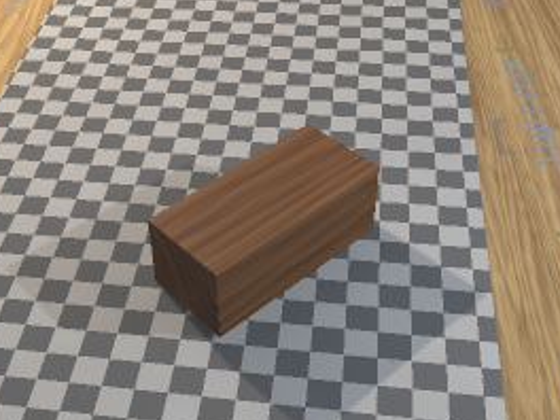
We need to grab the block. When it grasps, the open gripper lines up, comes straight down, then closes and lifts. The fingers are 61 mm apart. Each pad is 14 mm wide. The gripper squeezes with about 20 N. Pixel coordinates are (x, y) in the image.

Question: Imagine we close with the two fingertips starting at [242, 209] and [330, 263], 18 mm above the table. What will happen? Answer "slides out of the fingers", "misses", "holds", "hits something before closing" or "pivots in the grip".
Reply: hits something before closing
